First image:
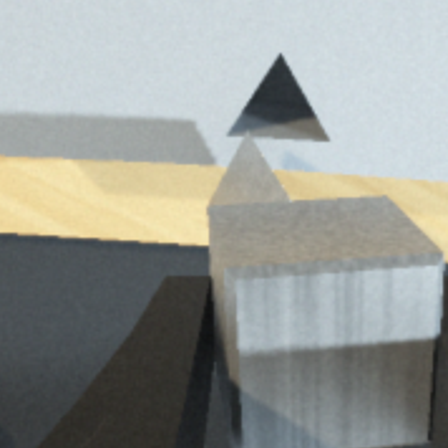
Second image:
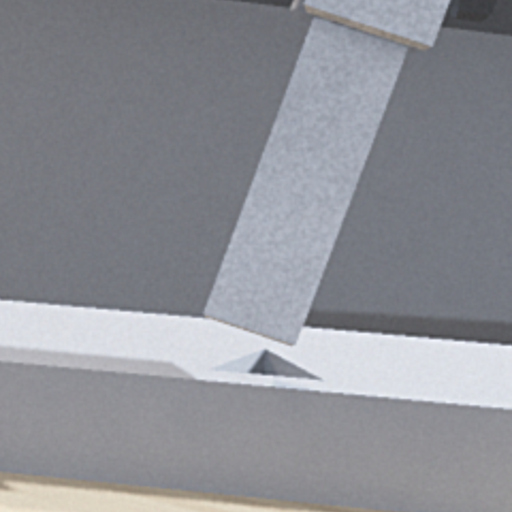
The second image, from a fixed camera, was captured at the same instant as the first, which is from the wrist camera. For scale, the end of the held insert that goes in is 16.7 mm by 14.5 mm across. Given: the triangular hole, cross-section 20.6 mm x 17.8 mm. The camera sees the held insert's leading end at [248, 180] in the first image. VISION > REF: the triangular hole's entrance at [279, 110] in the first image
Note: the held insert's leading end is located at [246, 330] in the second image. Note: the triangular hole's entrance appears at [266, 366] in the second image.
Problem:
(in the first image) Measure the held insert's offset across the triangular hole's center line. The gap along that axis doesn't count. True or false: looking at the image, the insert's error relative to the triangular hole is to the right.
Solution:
False
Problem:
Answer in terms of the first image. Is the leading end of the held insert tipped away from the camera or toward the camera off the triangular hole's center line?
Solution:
Away
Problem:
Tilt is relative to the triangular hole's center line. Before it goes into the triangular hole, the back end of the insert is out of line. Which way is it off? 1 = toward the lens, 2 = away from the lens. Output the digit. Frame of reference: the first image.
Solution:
1
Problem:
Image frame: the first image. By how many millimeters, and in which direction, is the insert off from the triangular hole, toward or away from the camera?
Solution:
11.5 mm away from the camera
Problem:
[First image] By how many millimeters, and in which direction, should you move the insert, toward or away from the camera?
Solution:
11.5 mm toward the camera
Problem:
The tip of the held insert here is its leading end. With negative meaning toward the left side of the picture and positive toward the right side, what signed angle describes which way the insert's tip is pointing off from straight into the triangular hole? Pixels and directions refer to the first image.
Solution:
-11°
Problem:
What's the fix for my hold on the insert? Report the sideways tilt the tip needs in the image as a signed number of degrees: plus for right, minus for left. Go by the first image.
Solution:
11°
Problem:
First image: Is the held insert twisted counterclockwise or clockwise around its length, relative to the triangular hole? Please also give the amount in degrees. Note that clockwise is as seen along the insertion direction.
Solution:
2 deg counterclockwise
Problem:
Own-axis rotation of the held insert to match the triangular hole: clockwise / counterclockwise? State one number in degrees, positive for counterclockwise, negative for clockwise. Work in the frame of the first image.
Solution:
-2
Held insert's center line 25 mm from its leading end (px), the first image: [266, 218]
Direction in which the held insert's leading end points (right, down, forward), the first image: [-0.17, -0.36, 0.92]
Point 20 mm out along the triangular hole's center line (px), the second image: [279, 258]
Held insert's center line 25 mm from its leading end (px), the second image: [296, 194]
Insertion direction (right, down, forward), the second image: [-0.03, 0.94, 0.34]
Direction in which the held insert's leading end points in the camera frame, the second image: [-0.32, 0.93, 0.16]
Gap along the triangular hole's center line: 9.2 mm
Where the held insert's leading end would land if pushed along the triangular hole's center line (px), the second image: [239, 380]
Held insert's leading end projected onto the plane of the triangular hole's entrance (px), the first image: [254, 159]
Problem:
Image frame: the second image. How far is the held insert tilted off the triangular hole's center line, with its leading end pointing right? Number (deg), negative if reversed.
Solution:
-13
